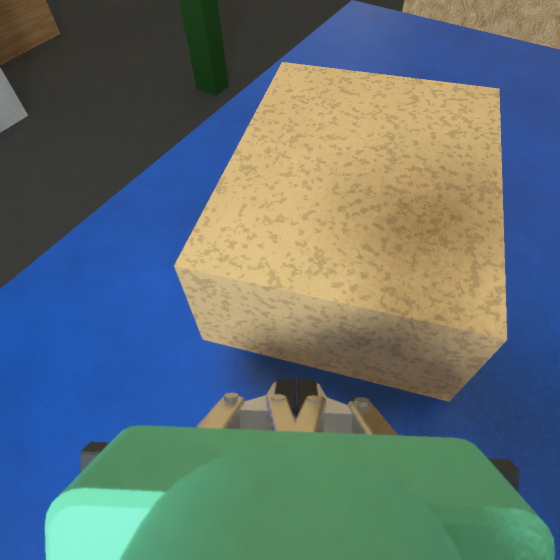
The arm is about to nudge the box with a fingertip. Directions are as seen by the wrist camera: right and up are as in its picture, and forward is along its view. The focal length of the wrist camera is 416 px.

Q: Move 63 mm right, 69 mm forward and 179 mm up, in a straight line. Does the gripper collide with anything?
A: Yes.

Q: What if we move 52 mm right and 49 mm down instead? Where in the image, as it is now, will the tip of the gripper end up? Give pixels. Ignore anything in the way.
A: (433, 528)

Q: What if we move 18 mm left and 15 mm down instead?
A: (249, 439)

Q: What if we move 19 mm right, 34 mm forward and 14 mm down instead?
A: (334, 409)

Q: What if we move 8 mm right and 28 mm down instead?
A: (317, 474)

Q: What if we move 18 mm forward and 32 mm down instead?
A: (294, 464)

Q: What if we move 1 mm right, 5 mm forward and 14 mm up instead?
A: (296, 361)
